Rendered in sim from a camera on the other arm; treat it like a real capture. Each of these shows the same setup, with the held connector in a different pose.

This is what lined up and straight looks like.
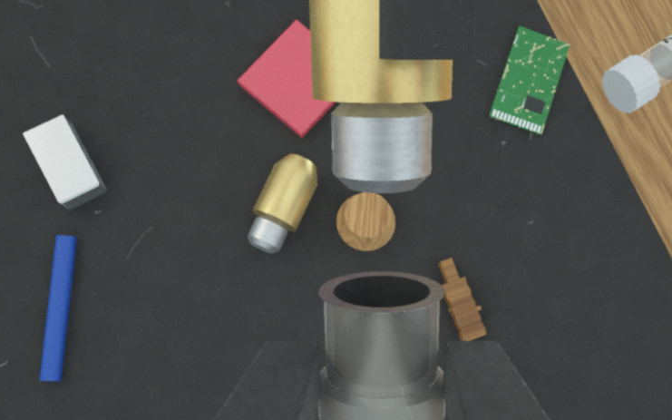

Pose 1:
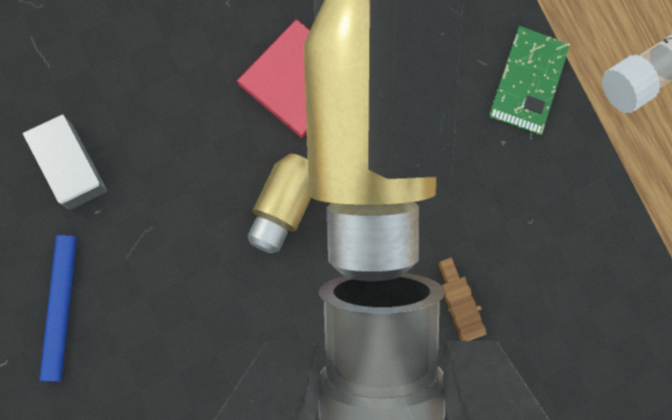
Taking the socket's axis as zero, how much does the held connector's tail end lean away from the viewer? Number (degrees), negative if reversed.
+2.1

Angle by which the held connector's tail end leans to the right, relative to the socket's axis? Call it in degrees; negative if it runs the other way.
-0.6

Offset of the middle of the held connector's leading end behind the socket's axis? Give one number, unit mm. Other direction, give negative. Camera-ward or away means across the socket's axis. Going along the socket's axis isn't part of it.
+5.4
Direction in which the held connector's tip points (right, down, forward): [0.01, 0.96, 0.27]

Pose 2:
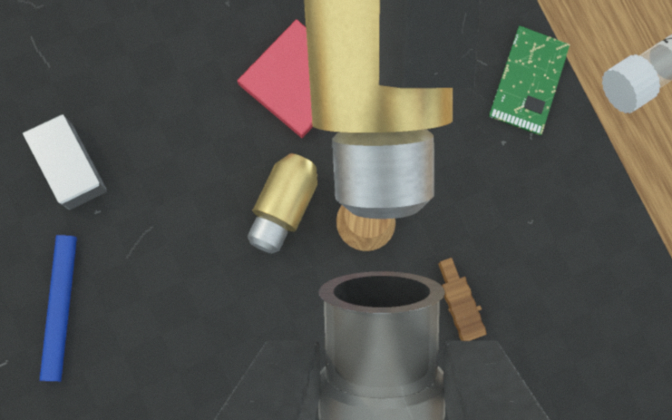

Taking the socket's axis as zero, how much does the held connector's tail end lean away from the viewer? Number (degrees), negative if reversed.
-1.9

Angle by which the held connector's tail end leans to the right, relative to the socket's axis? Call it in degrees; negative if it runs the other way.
-1.9

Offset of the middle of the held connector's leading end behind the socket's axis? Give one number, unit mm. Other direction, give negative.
-1.6
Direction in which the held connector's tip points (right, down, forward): [0.03, 0.94, 0.34]

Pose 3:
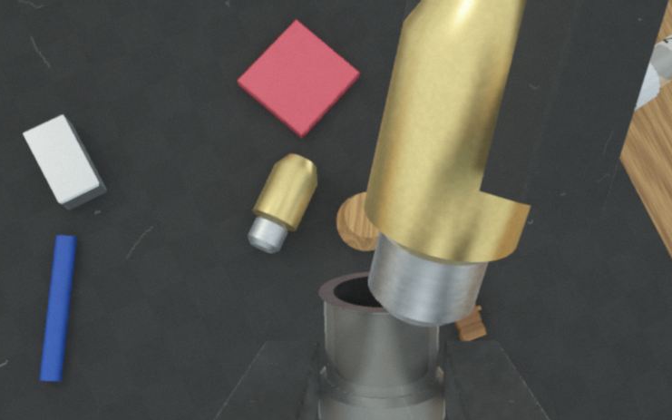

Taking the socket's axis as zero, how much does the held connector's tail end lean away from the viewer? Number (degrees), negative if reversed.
-12.4

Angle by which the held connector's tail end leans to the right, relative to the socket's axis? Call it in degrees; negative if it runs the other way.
+12.2

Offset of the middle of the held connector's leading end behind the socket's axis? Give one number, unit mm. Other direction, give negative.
-15.5
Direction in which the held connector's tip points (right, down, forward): [-0.21, 0.84, 0.50]

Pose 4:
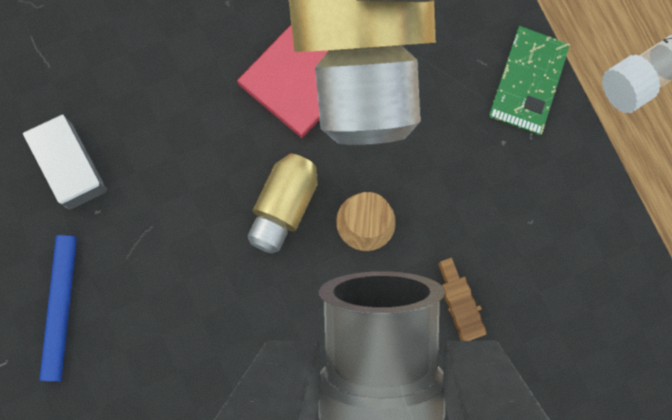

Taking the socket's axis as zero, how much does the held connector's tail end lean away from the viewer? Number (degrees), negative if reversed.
-0.1

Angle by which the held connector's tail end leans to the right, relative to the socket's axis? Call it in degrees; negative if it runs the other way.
-3.8

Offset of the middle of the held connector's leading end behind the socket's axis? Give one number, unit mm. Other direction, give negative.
+0.4
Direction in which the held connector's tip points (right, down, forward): [0.07, 0.95, 0.31]

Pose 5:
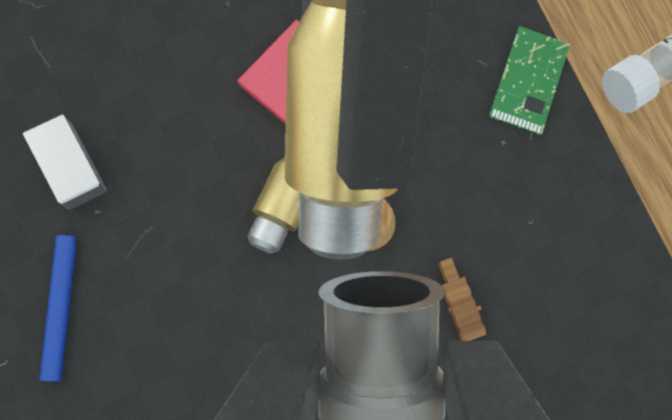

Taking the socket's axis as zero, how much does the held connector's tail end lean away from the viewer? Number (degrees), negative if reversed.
-9.9

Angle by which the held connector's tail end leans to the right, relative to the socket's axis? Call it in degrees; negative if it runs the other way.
+4.5

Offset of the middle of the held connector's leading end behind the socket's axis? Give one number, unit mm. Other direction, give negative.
+21.9
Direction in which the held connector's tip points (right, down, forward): [-0.08, 0.88, 0.46]

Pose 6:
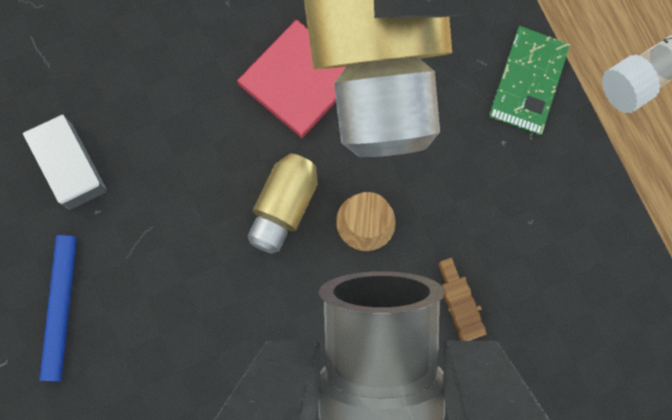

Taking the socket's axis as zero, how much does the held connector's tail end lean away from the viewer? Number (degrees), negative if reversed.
+2.7

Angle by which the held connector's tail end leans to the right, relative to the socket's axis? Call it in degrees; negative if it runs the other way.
-6.4

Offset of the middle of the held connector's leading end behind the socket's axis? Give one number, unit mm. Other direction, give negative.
+0.6
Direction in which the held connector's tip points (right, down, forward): [0.11, 0.96, 0.26]

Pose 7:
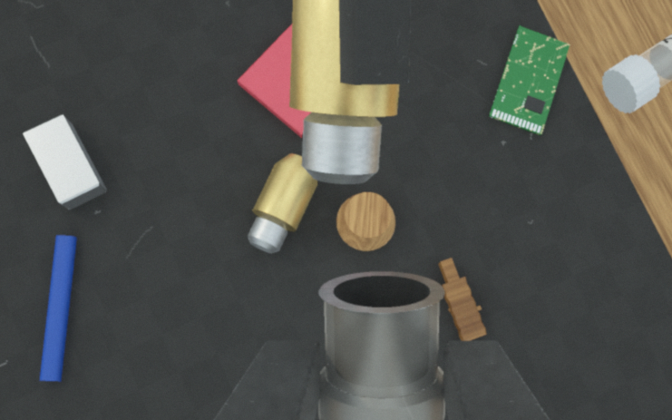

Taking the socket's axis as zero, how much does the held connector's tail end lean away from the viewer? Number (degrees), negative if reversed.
0.0

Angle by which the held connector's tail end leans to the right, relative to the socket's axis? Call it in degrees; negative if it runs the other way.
+4.3

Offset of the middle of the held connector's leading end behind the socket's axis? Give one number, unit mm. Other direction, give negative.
+32.6
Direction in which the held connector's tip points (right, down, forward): [-0.08, 0.95, 0.30]
